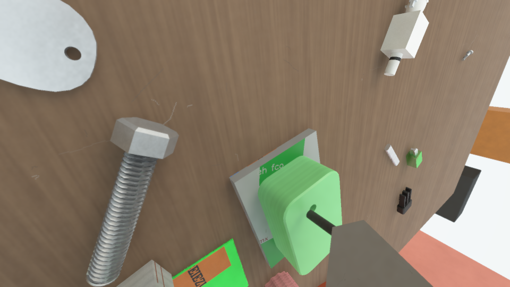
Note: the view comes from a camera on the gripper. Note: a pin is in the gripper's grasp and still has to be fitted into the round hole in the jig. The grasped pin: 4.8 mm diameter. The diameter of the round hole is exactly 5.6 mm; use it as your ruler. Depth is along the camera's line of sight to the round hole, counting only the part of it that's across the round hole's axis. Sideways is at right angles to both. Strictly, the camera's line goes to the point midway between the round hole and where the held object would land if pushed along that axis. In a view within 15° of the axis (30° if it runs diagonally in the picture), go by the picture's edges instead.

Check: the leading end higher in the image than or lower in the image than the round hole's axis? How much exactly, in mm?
Lower, 3.4 mm

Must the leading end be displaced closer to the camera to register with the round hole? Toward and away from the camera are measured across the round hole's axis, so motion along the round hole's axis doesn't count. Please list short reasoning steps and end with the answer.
Leading end at (309, 213), round hole at (312, 208)
Gap along the axis ≈ 3.6 mm
Pushed straight in, it lands at (304, 209)
Its miss has a component of 5.9 px closer to the camera
Scale that way ≈ 0.97 px/mm
Offset = 5.9 / 0.97 = 6.1 mm
=> No

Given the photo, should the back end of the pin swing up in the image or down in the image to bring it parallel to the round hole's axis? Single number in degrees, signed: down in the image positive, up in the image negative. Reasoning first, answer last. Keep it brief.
Leading end at (309, 213)
10 mm back along its center line: (324, 224)
If it were straight, that would be at (324, 226)
The difference has a component of 1.2 px up in the image
At about 2.06 px/mm, that's 1.2 / 2.06 = 0.6 mm
Its back end leans asin(0.6 / 10) = 3° that way, so its leading end points down in the image
=> +3

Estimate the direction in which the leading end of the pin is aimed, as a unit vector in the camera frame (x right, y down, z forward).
[-0.52, -0.23, 0.82]
